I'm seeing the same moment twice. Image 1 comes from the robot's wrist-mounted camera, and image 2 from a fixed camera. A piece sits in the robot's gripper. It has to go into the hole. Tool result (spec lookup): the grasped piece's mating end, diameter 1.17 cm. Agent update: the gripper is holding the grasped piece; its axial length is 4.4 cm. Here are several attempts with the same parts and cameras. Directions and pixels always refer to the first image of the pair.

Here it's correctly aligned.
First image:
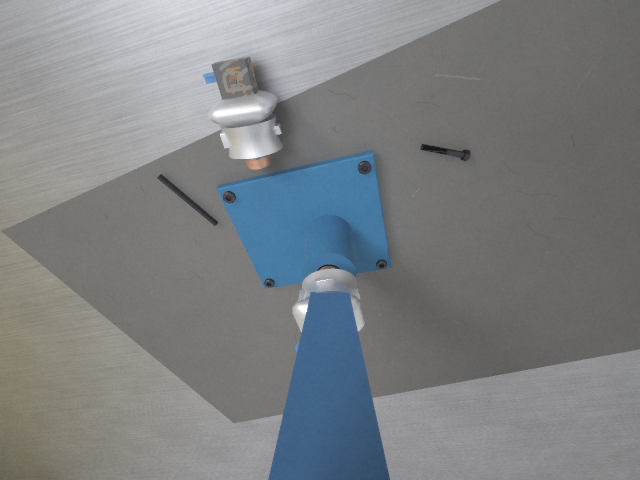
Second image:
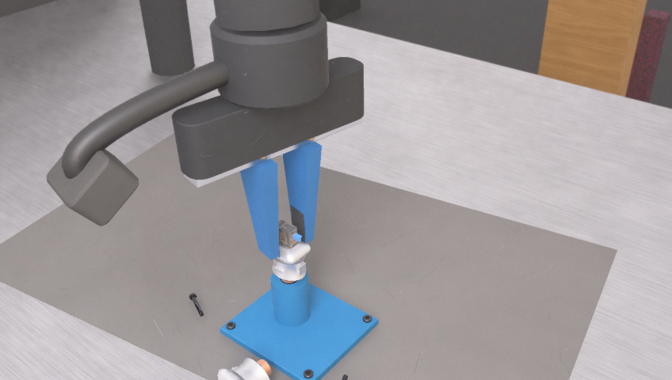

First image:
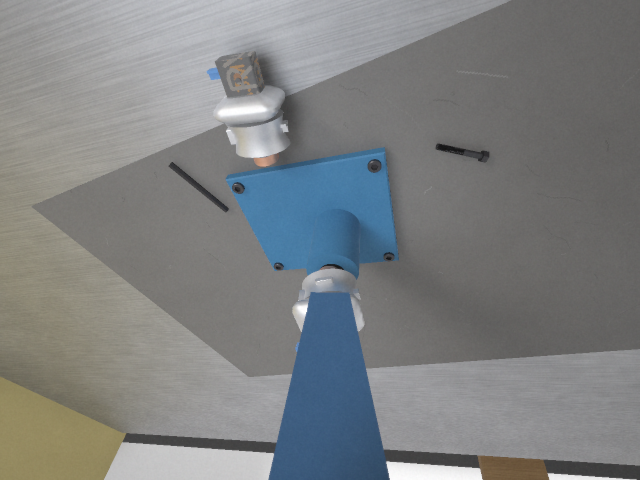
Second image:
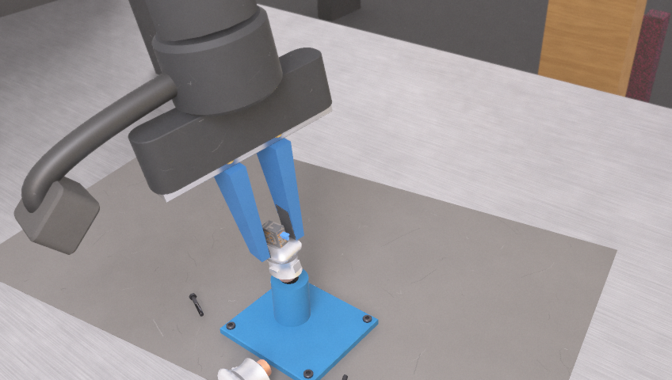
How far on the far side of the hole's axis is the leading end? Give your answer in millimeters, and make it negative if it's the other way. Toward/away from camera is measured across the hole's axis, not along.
-2
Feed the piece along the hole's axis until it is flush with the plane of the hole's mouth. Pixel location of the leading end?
(329,269)

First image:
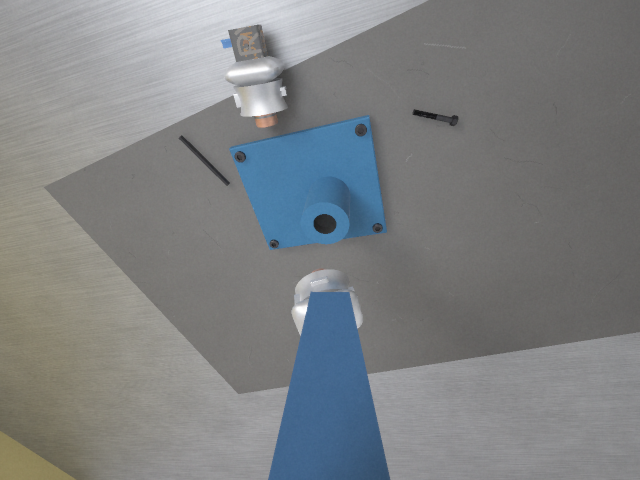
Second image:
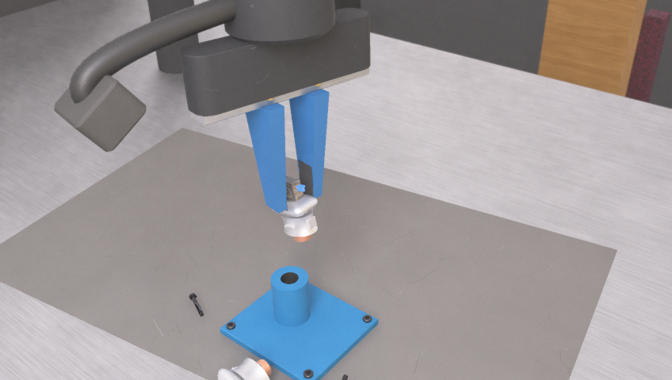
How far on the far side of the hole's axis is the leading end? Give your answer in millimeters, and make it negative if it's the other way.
+13
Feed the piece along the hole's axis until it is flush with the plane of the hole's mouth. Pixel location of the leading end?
(325,244)

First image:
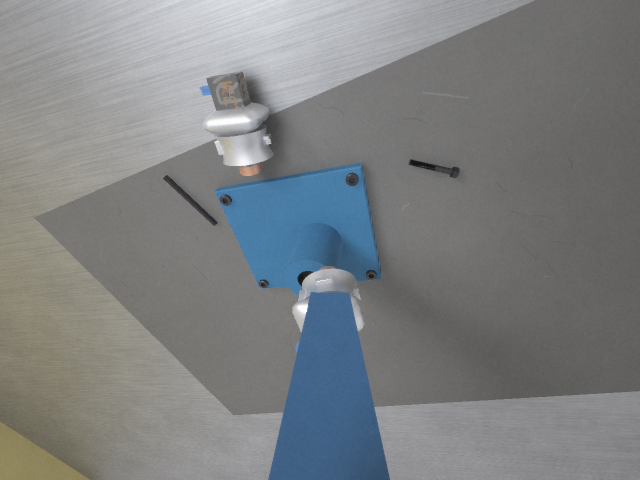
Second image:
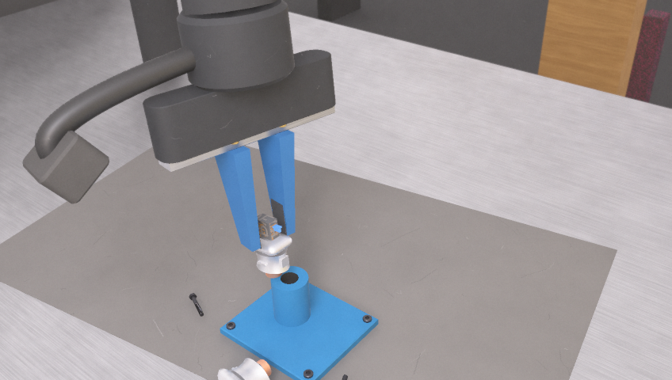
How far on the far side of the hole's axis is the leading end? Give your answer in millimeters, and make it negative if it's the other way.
-7
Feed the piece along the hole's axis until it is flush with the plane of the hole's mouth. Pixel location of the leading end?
(329,273)

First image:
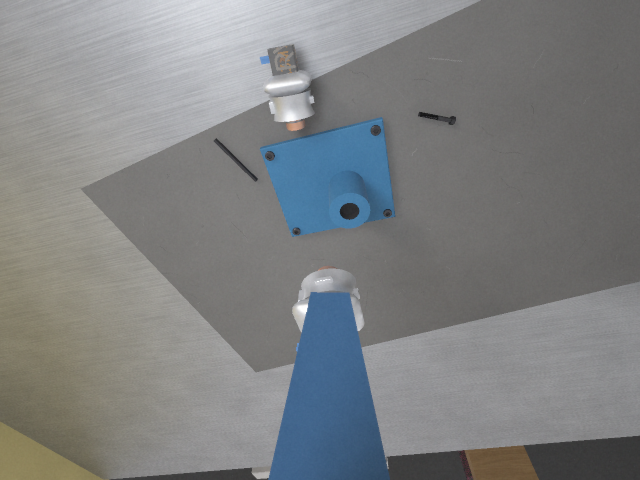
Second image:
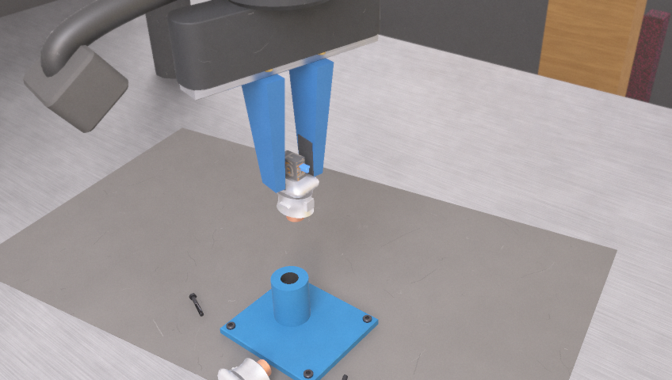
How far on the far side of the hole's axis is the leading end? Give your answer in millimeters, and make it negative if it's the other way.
-1
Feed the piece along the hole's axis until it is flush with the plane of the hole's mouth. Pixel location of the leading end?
(327,211)

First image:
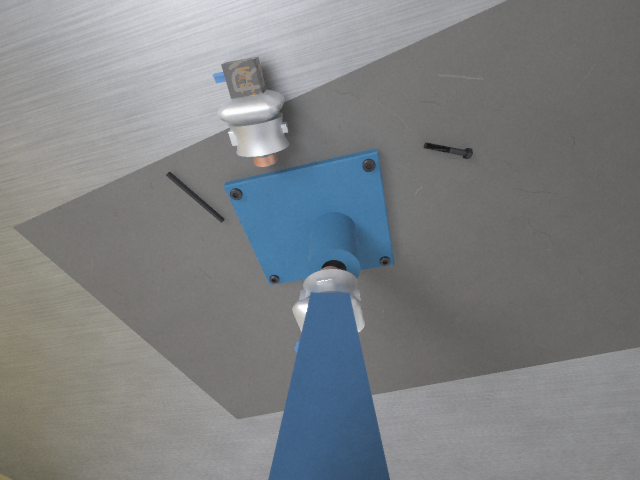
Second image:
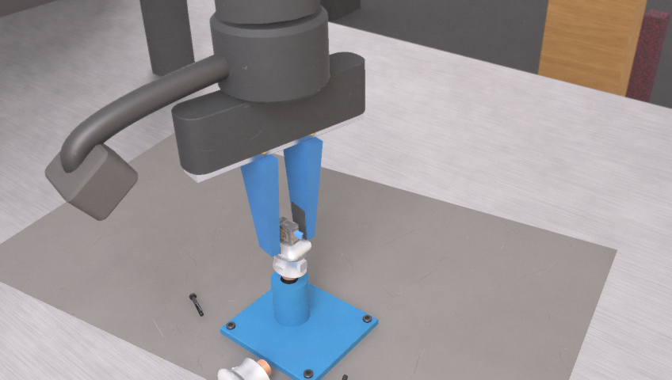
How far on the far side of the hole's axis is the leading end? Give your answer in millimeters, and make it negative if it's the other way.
0
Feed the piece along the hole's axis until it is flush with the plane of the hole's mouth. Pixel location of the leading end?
(330,269)
